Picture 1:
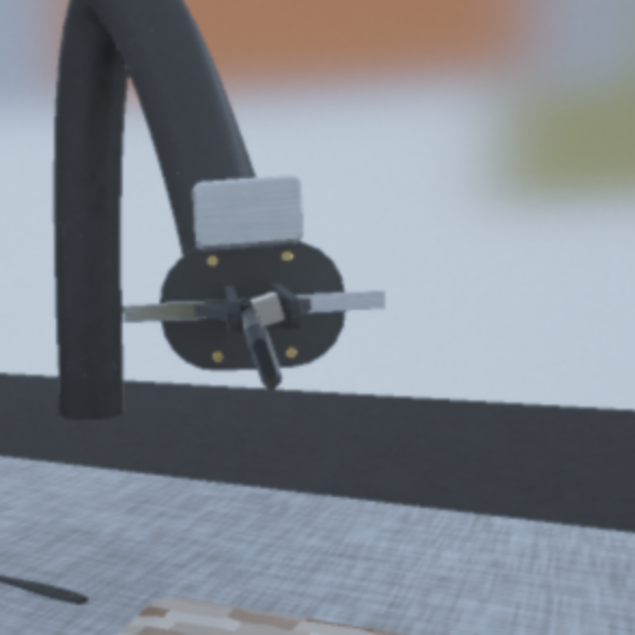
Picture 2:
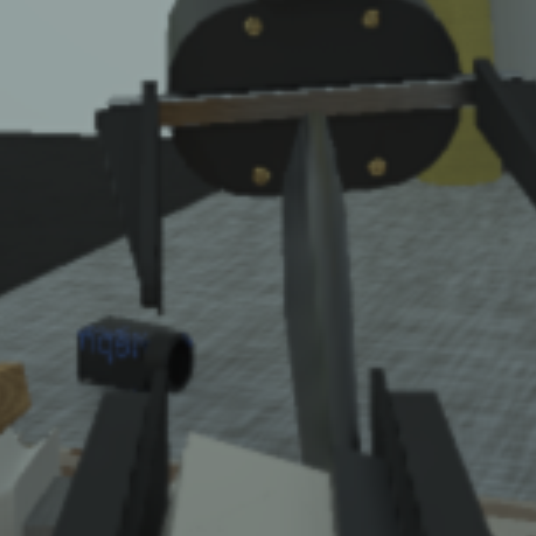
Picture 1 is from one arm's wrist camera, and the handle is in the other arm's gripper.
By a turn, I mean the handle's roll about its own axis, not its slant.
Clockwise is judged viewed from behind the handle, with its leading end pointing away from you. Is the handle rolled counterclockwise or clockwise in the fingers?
clockwise
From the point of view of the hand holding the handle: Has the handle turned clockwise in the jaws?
yes
